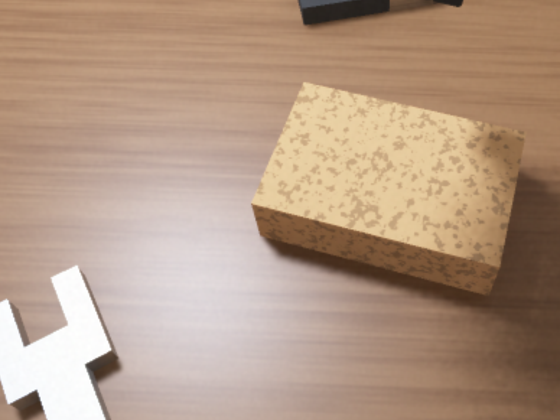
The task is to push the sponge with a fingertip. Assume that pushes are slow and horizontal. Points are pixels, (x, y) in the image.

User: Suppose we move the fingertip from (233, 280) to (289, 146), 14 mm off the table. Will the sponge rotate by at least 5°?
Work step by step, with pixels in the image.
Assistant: In the image, it goes mostly up.
The center of mass is at (392, 184).
The push's line passes left of the center of mass.
Pushing up, left of the center of mass, turns it clockwise.
Answer: Yes
